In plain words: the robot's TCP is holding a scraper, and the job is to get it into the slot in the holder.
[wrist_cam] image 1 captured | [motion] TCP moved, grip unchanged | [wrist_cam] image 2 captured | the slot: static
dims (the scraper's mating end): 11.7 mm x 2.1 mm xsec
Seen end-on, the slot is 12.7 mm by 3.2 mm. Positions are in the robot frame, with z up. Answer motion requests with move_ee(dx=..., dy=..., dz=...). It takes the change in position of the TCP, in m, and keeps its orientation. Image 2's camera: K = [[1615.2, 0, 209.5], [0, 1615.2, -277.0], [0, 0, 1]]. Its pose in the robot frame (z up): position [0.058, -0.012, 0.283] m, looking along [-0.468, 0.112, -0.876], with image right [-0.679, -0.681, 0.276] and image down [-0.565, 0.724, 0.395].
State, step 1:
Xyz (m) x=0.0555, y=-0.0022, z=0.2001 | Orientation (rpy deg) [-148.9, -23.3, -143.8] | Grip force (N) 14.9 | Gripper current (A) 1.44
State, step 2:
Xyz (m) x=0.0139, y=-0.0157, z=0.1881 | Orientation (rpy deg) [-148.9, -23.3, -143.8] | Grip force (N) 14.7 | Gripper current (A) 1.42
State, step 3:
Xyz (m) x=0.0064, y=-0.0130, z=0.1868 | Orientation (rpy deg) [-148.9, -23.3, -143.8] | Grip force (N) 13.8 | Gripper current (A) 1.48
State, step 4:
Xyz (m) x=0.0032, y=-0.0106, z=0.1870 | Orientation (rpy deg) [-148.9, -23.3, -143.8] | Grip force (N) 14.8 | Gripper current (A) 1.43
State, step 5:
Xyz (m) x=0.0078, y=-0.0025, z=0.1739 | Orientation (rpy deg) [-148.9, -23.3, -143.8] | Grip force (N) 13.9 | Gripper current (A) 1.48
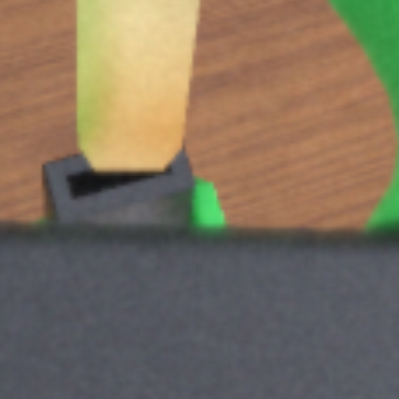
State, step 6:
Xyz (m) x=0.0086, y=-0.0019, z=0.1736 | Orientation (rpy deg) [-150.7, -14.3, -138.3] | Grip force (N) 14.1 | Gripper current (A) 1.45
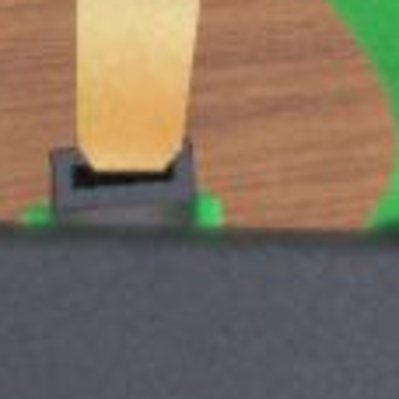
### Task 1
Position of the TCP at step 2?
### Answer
x=0.0139, y=-0.0157, z=0.1881
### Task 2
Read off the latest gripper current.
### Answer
1.45 A
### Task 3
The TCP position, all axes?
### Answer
x=0.0086, y=-0.0019, z=0.1736
